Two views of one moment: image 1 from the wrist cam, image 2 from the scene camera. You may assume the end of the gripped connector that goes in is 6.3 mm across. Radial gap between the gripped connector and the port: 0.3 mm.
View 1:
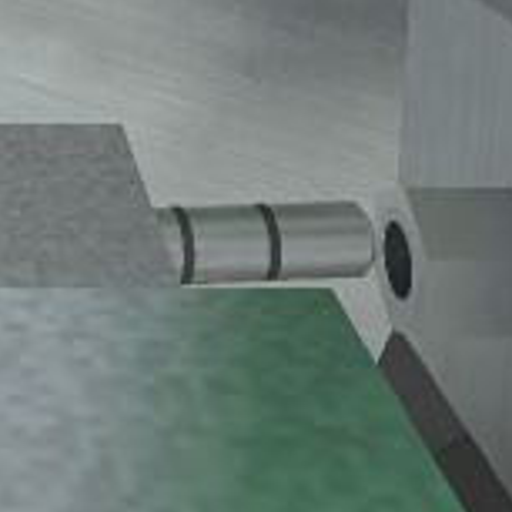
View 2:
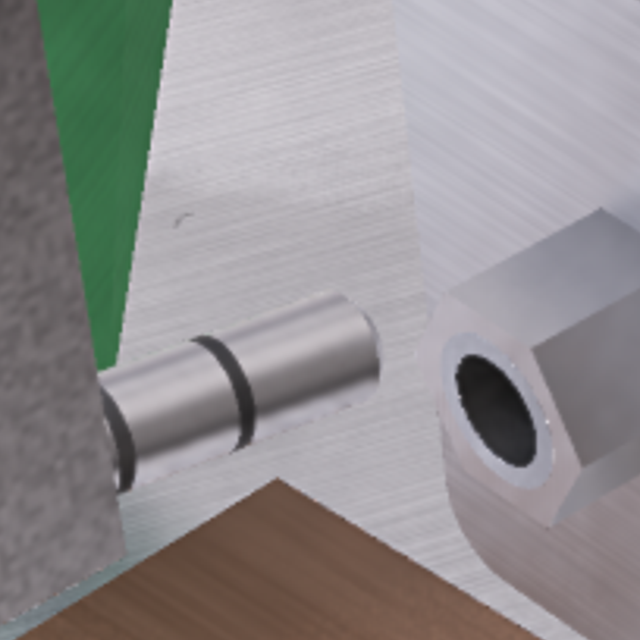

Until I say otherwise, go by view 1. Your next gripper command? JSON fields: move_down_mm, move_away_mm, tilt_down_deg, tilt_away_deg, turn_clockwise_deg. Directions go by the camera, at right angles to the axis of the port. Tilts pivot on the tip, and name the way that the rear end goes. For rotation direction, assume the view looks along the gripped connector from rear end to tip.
{"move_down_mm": 1.8, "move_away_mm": 6.6, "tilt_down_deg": -2, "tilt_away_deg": 8, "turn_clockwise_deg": 0}

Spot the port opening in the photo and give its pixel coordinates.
[397, 259]

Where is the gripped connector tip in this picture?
[364, 238]

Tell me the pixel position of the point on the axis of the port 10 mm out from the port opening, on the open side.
[288, 259]

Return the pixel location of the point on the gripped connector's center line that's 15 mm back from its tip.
[198, 244]

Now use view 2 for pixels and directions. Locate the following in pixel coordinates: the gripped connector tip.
[358, 341]

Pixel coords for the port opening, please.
[496, 410]

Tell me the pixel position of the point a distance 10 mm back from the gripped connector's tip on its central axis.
[204, 397]

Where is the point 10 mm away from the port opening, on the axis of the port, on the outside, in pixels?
[352, 491]

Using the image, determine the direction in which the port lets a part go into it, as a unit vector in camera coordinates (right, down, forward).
[0.69, -0.46, 0.56]

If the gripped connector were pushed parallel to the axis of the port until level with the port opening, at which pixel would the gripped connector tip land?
[432, 301]

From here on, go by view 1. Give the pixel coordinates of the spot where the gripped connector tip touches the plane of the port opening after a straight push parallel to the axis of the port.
[422, 238]

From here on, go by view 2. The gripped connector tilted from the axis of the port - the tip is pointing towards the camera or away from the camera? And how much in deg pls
Away, 4 degrees

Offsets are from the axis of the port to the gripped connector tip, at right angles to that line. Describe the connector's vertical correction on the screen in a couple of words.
Move it down

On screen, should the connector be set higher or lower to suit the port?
lower
